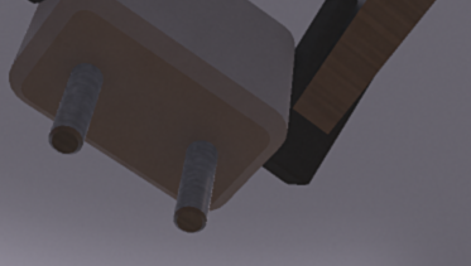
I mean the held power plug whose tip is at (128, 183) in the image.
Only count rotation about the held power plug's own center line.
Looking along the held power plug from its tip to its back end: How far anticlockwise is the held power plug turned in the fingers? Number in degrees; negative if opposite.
1.8

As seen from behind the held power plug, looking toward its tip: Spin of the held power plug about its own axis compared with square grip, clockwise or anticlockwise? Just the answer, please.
Clockwise

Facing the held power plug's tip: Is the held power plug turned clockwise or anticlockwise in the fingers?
Anticlockwise

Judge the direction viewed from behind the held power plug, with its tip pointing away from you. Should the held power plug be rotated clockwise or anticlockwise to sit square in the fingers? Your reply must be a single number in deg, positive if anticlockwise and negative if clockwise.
1.8
